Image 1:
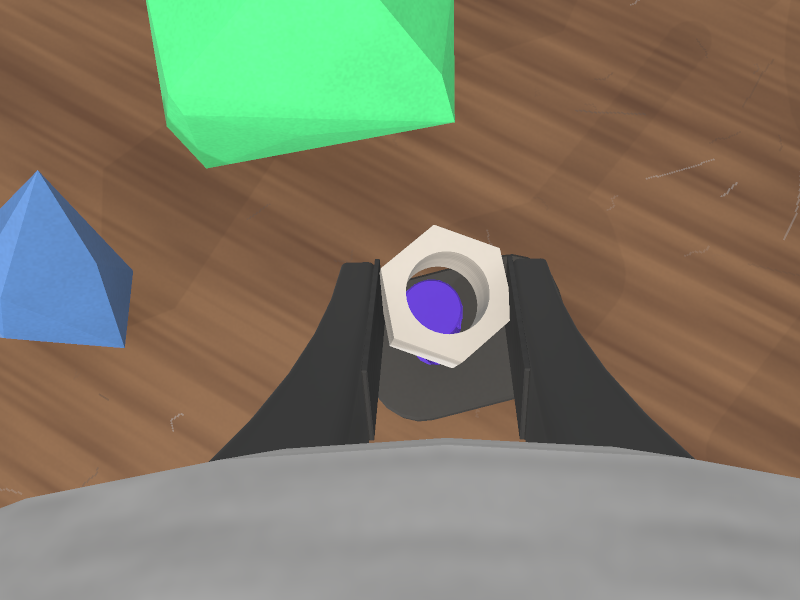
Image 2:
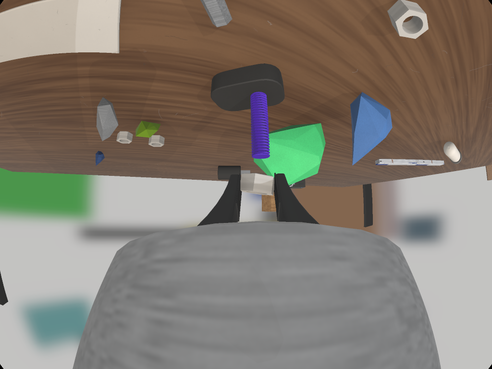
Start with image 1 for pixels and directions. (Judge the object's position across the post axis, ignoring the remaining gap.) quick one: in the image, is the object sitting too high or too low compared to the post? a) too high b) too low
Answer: b

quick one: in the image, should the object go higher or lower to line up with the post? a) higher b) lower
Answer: a

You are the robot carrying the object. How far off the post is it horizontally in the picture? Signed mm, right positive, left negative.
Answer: +1.3 mm

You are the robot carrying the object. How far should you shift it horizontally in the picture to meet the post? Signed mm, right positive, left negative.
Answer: -1.3 mm

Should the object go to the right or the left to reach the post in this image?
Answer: The left

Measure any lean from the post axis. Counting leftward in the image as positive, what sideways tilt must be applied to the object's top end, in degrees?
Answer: 8°
